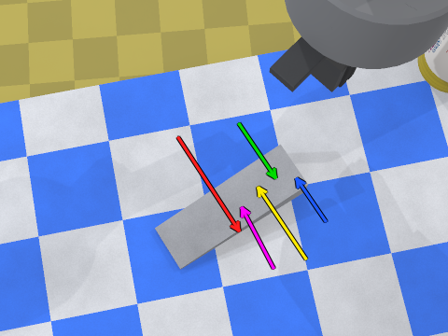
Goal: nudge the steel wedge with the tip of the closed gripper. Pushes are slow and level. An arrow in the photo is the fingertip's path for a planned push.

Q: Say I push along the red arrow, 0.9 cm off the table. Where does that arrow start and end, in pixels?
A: From [178, 137] to [238, 230]

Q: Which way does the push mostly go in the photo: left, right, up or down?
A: down

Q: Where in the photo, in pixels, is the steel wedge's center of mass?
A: [245, 198]

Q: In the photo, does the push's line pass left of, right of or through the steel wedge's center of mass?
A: Left of it

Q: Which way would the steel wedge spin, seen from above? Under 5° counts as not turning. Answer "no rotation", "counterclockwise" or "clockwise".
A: counterclockwise
